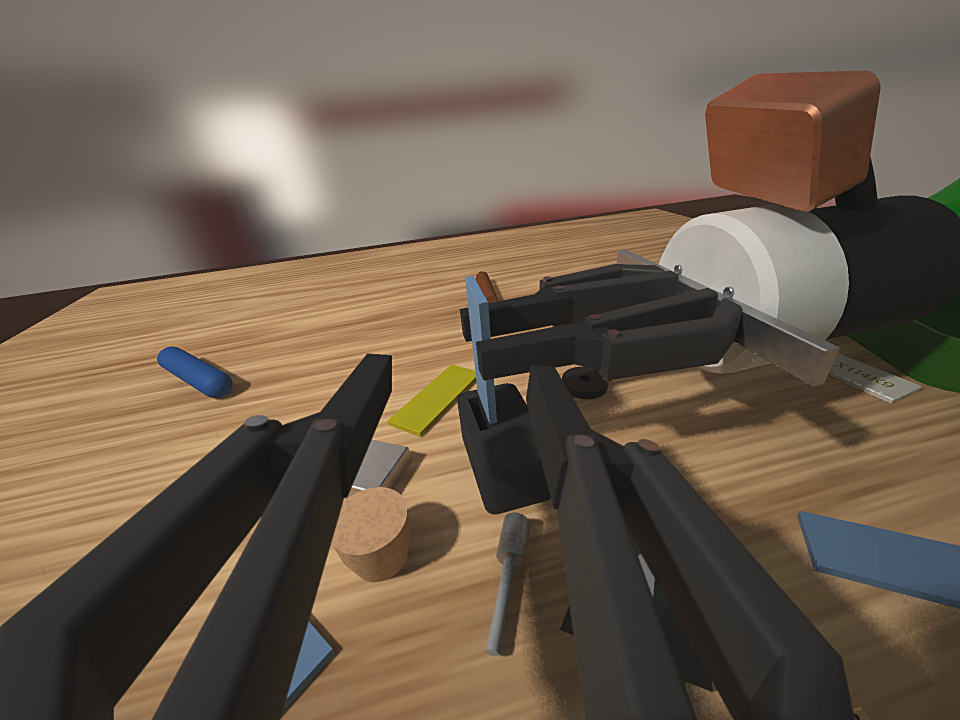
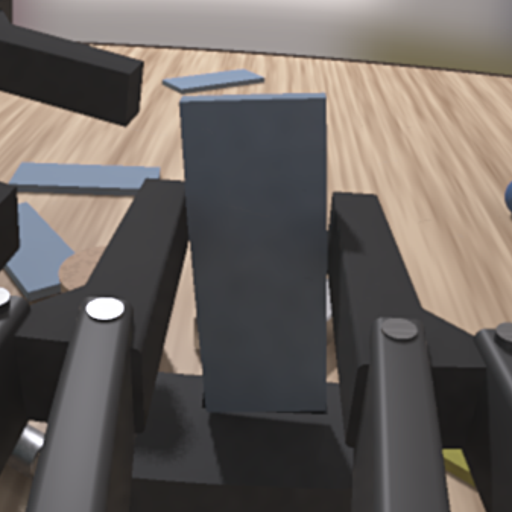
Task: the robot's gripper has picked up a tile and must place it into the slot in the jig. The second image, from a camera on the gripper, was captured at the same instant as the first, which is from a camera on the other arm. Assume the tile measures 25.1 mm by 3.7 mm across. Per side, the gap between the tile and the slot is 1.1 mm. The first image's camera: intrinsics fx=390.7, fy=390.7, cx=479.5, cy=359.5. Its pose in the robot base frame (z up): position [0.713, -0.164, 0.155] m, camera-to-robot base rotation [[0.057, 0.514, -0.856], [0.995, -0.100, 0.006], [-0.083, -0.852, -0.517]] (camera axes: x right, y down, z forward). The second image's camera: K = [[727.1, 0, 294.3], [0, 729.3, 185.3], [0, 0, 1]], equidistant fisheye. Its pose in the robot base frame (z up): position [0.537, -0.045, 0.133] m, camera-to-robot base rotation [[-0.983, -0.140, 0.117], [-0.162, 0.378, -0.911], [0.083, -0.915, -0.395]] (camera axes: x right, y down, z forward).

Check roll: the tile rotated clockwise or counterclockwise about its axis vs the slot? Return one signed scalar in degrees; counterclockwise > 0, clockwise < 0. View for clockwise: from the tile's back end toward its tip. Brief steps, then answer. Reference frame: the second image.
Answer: Across its tip, its midline runs from (207, 407) to (325, 405)
Matched to the slot, that would run from (207, 407) to (325, 404)
So it's rolled about 1° clockwise
Answer: -1

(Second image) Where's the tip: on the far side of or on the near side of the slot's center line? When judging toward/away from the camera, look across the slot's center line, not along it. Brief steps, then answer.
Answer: The second image: tip at (266, 406), slot at (264, 403)
The first image: tip at (486, 406), slot at (479, 412)
Let g be the gap along the axis, d the offset away from the second image's camera, and s the offset to the right in the second image
s ≈ 0.4 mm
In the second image it looks -0.7 mm out along the axis: 0.76 g + 0.65 d = -0.7
In the first image it looks 4.3 mm across the axis (right is positive): -0.99 d - 0.13 s = 4.3
Solving: g = 2.8 mm, d = -4.4 mm
Answer: Near side

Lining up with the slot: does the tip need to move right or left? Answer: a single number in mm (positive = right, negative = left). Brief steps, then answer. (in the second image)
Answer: Tip at (266, 406), slot at (264, 403)
Gap along the axis ≈ 2.7 mm
Pushed straight in, it lands at (265, 416)
Its miss has a component of 1.7 px right
Scale that way ≈ 4.63 px/mm
Offset = 1.7 / 4.63 = 0.4 mm
Answer: -0.4

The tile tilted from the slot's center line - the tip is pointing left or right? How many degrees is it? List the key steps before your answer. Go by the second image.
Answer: Tip at (266, 406)
50 mm back along its center line: (256, 187)
If it were straight, that would be at (284, 190)
The difference has a component of 28.2 px left
At about 5.61 px/mm, that's 28.2 / 5.61 = 5.0 mm
Its back end leans asin(5.0 / 50) = 6° that way, so its tip points right
Answer: 6 degrees right

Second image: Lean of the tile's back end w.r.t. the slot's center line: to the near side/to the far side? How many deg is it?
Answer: 1 degree to the far side

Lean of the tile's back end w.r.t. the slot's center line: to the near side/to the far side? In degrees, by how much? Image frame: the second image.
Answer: 1 degree to the far side
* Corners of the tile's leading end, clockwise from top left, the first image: (477, 391), (484, 390), (497, 422), (489, 424)
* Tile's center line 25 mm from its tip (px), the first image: (483, 368)
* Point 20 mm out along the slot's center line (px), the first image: (475, 380)
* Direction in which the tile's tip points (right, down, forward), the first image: [0.08, 0.80, 0.60]
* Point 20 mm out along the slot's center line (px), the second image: (270, 328)
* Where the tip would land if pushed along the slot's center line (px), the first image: (487, 410)
